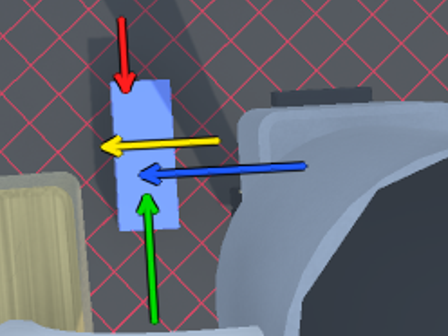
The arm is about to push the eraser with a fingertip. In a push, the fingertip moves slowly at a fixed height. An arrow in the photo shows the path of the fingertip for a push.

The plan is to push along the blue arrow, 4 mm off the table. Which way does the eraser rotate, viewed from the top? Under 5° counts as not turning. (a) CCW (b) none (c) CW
c
